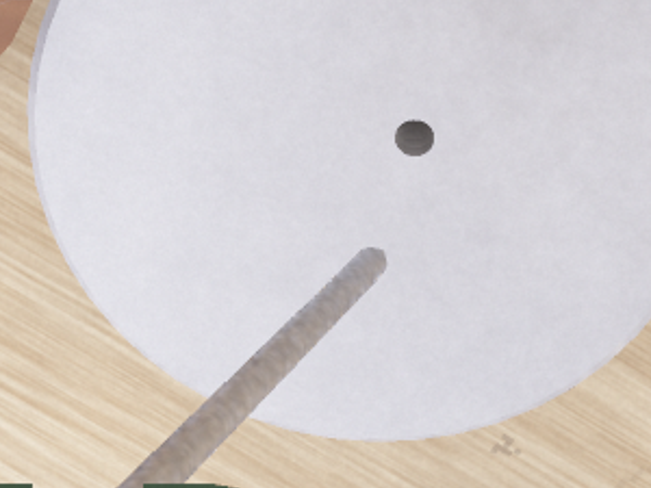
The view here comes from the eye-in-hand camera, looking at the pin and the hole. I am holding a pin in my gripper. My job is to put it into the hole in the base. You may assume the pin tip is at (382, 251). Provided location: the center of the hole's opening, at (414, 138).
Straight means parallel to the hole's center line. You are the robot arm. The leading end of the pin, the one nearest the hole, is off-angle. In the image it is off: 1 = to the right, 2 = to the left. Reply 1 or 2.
1
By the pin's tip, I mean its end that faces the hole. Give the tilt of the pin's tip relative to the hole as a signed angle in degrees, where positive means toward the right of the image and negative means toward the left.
+10°
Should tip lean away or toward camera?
toward
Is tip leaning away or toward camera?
away
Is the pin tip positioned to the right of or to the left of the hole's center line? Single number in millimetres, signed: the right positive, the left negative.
-0.9
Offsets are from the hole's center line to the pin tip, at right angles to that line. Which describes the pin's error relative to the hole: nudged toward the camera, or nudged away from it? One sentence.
It's nudged toward the camera.
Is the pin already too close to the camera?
Yes
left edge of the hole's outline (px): (395, 134)
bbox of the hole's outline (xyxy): [394, 119, 434, 156]
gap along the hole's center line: 34.1 mm
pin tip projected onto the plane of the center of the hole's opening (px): (413, 94)
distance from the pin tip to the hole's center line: 4.4 mm
